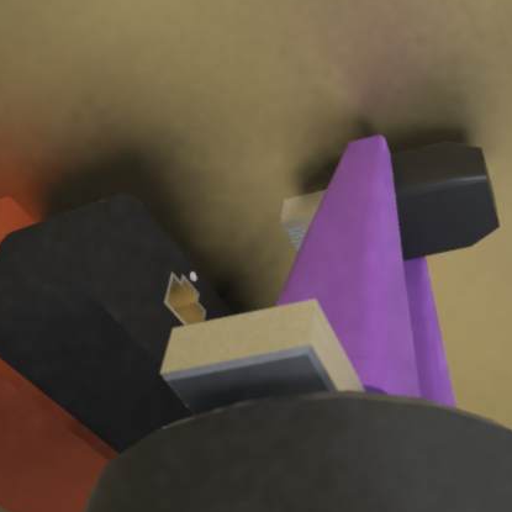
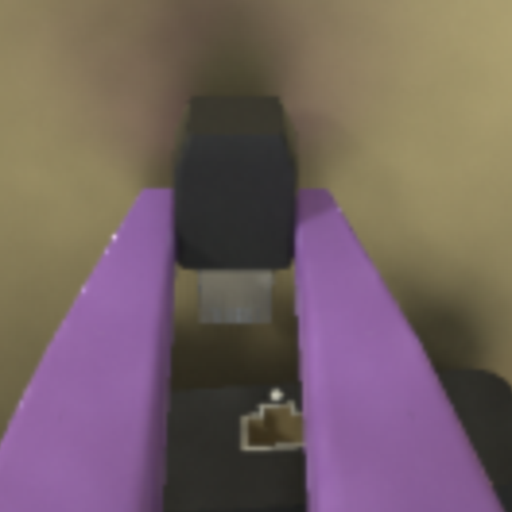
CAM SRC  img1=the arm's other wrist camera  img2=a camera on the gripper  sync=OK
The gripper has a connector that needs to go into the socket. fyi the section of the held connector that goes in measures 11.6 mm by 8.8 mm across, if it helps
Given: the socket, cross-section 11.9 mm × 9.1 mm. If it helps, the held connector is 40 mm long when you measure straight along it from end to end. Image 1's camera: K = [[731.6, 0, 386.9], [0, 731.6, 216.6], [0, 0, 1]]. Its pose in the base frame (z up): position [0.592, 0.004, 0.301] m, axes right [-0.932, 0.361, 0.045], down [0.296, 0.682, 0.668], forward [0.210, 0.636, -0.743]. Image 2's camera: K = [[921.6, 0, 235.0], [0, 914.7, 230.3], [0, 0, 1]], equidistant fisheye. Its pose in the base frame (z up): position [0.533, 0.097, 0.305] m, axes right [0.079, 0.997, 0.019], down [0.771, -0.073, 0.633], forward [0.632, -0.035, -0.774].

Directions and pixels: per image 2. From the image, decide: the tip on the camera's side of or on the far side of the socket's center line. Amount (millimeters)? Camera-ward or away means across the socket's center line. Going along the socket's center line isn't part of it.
Far side, 6 mm
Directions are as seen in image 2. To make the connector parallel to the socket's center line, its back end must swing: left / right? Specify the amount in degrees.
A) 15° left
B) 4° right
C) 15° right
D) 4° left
D
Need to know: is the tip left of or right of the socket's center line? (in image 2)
Left
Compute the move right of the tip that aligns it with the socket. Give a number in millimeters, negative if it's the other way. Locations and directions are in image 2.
6
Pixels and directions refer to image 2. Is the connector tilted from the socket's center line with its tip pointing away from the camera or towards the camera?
Away
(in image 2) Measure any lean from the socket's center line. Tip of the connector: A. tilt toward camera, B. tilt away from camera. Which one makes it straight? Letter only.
A
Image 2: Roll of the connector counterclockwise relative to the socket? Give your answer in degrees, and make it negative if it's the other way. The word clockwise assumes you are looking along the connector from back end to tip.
-1
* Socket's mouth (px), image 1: (186, 307)
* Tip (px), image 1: (292, 232)
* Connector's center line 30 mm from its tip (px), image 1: (440, 198)
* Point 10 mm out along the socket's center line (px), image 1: (229, 293)
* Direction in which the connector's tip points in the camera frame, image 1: [-0.96, 0.21, 0.19]
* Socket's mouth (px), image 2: (278, 430)
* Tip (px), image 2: (235, 310)
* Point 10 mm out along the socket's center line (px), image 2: (276, 395)
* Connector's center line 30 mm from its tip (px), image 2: (235, 168)
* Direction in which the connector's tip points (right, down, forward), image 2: [0.00, 0.75, 0.66]
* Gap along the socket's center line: 26 mm
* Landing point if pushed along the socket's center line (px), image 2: (246, 410)
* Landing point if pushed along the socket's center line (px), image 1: (175, 270)
